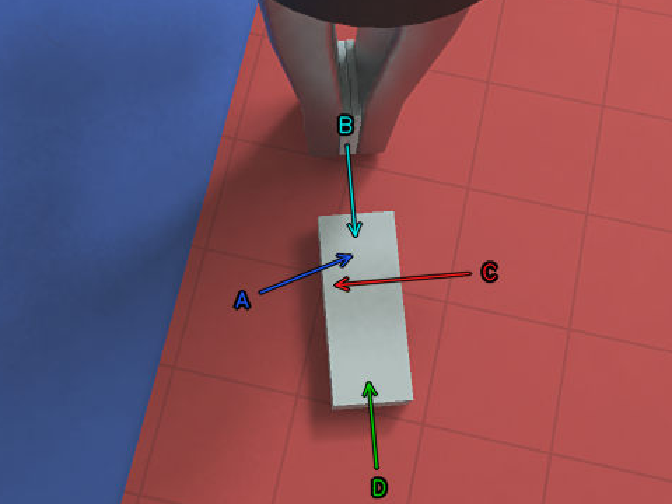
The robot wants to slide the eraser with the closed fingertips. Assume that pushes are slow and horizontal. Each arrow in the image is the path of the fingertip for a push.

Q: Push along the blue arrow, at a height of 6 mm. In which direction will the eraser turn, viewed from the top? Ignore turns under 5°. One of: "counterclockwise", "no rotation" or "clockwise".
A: clockwise
